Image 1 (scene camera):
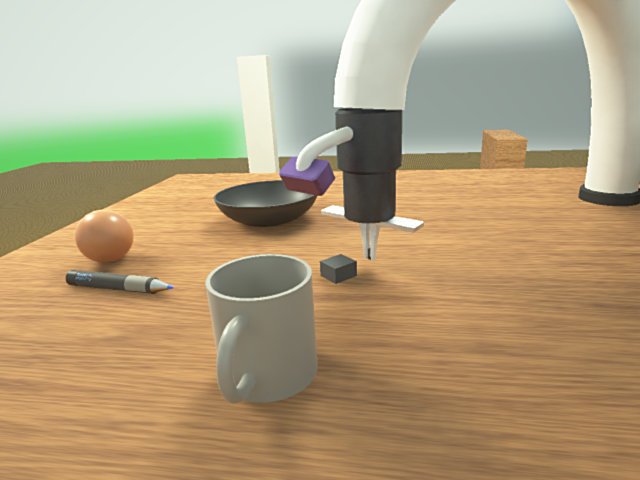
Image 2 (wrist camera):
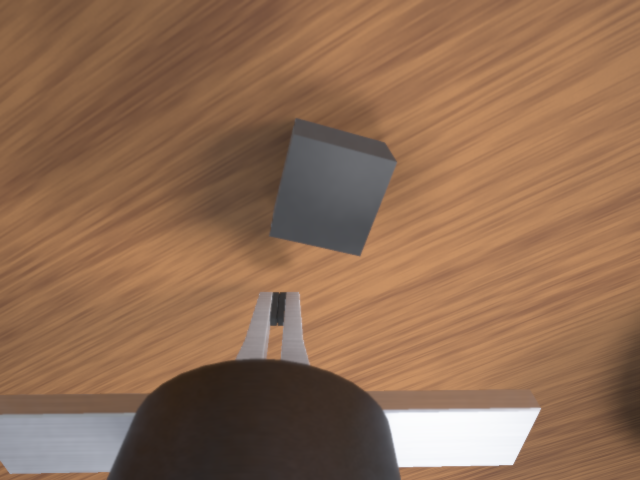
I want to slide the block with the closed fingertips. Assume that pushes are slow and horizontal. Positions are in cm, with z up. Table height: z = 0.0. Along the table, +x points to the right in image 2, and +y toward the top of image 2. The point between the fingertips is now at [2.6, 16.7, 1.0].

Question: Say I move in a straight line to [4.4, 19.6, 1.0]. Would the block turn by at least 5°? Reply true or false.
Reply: true

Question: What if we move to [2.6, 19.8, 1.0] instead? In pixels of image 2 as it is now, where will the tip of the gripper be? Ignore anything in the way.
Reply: [274, 218]

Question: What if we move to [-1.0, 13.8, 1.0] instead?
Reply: [194, 354]
